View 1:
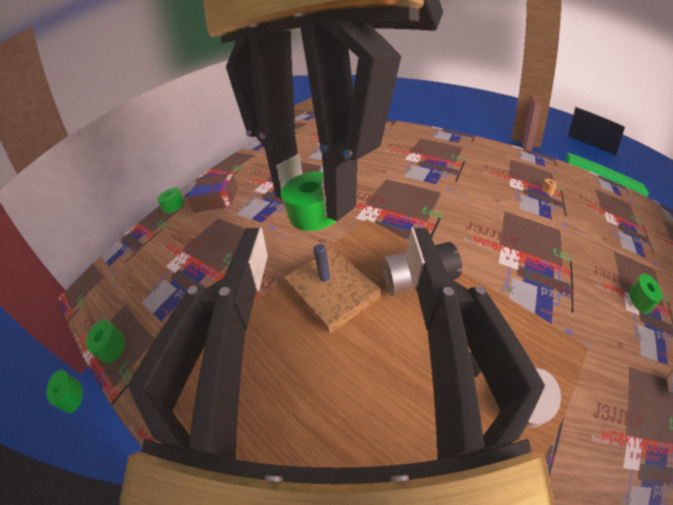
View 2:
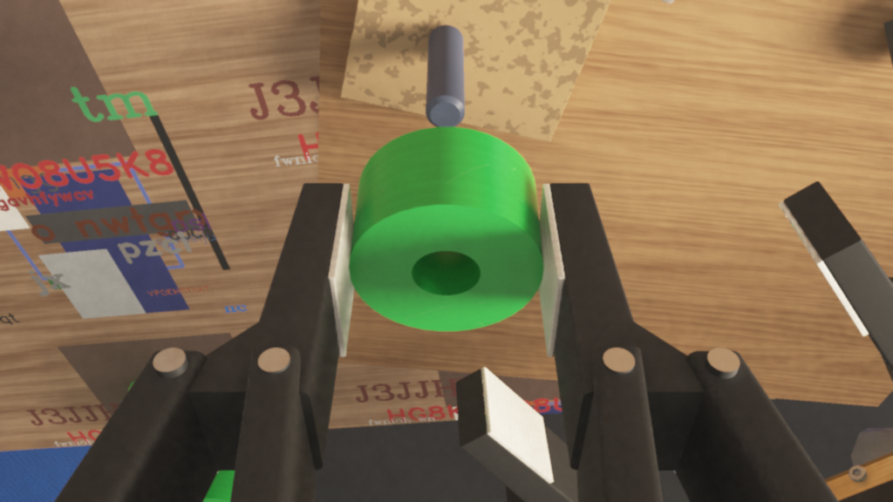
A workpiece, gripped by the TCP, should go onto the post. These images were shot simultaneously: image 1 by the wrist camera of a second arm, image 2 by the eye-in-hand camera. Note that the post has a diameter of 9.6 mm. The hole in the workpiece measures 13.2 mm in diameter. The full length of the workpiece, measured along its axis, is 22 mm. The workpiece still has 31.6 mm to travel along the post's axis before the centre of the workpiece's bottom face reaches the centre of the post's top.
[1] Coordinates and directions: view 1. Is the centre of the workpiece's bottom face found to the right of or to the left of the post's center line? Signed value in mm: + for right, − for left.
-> 2
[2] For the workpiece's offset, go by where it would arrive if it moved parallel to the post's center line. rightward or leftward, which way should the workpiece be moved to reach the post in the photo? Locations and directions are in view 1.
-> leftward
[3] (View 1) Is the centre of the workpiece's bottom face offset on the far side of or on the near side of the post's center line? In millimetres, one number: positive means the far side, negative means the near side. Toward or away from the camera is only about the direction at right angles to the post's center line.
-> 1
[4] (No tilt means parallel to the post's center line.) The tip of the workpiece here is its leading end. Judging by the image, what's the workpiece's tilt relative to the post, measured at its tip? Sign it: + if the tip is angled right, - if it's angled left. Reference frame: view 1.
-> 3°
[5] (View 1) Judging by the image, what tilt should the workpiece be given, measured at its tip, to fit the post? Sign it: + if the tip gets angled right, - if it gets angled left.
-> -3°
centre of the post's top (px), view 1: (319, 247)
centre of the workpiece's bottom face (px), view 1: (315, 212)
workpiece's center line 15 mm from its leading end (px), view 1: (311, 195)
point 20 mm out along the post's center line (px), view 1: (315, 226)
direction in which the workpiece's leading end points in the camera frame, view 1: [0.13, 0.67, 0.73]
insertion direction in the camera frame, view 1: [0.09, 0.71, 0.70]
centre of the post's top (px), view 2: (445, 115)
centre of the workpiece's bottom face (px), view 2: (447, 195)
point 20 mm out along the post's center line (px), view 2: (444, 167)
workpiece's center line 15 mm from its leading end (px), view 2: (446, 248)
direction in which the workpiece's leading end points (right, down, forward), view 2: [0.01, -0.74, 0.67]
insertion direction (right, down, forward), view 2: [0.00, -0.70, 0.71]
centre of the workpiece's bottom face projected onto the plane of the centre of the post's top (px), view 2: (447, 109)
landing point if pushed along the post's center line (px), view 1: (321, 246)
